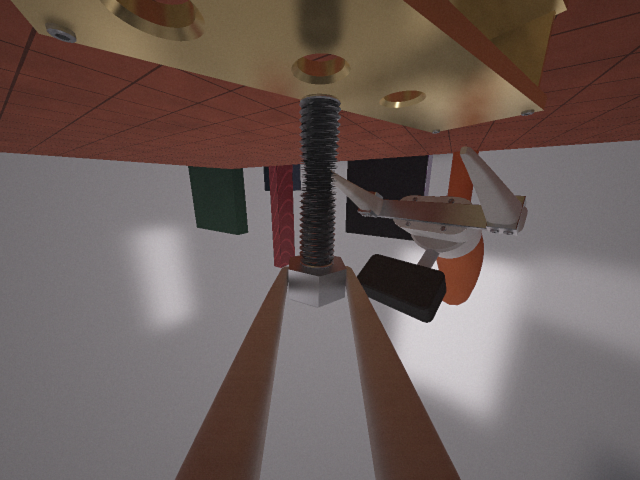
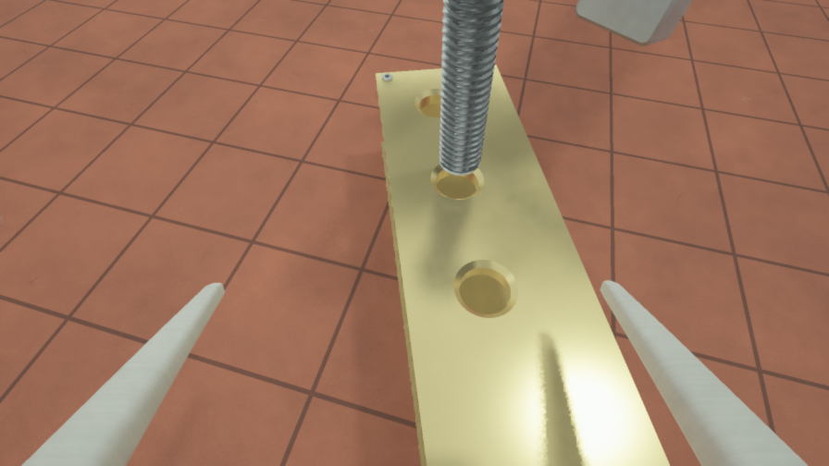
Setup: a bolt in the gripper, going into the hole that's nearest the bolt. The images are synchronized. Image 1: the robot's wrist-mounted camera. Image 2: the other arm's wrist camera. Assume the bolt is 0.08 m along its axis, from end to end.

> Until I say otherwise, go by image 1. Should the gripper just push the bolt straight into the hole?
Yes. It's lined up and straight, so slide it straight in.
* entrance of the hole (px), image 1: (320, 70)
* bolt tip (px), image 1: (320, 101)
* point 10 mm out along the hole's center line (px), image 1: (320, 102)
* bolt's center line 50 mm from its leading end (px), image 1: (317, 230)
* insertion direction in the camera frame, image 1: [0.00, -0.97, -0.24]
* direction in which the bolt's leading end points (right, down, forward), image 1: [0.02, -0.96, -0.27]
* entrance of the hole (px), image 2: (457, 179)
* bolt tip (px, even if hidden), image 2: (459, 161)
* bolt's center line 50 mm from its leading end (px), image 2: (471, 30)
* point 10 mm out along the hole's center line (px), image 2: (460, 161)
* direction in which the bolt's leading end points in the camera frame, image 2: [0.03, 0.56, 0.83]
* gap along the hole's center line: 9.7 mm
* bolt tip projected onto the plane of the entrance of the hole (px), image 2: (457, 178)
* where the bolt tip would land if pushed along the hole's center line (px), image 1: (320, 70)

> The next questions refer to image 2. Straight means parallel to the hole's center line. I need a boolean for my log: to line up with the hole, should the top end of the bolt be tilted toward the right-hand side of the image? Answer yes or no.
yes

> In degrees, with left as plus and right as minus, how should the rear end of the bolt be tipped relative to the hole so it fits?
-2°

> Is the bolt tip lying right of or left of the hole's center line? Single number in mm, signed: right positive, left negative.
-0.1
